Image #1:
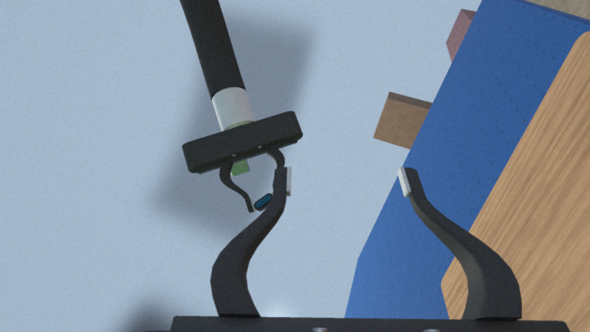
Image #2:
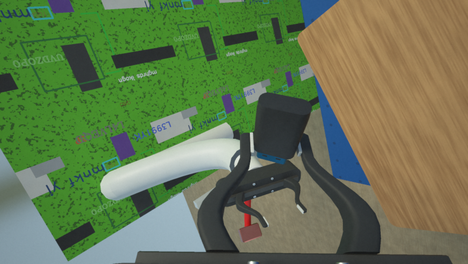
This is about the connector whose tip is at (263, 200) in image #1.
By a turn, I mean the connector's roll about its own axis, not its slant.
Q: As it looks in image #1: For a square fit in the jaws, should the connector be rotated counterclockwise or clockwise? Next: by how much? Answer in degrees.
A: 17 degrees clockwise

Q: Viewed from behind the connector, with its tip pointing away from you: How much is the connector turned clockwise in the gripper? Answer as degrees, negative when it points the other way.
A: +17
